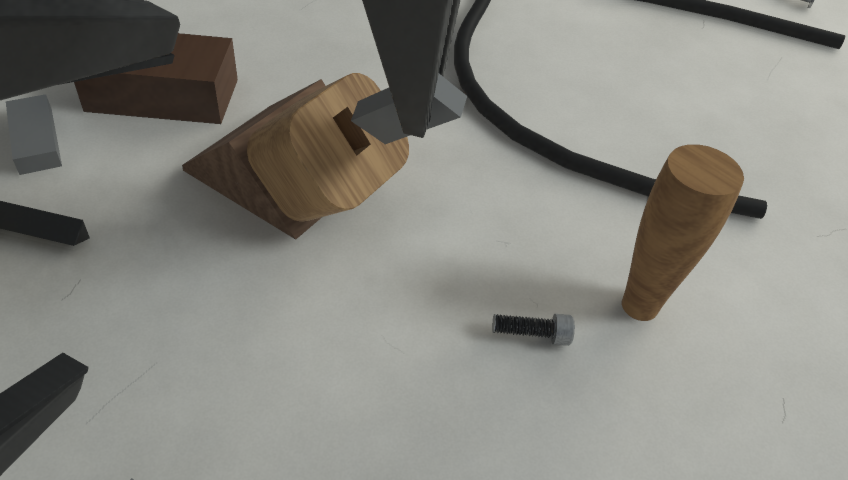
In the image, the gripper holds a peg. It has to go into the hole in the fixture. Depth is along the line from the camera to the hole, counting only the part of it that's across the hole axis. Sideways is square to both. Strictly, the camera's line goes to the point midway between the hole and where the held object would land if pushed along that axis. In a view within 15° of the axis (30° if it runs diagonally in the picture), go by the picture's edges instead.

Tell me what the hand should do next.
Twist the peg 28° clockwise, as seen from its back end. Then guide it straight in.
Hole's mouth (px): [352, 131]
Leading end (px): [371, 123]
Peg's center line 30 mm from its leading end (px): [436, 96]
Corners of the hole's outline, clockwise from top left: [332, 117], [347, 106], [371, 144], [356, 155]
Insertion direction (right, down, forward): [-0.65, 0.12, 0.75]
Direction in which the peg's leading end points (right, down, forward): [-0.65, 0.12, 0.75]
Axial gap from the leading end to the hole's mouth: 10.4 mm
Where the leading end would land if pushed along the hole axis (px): [352, 131]
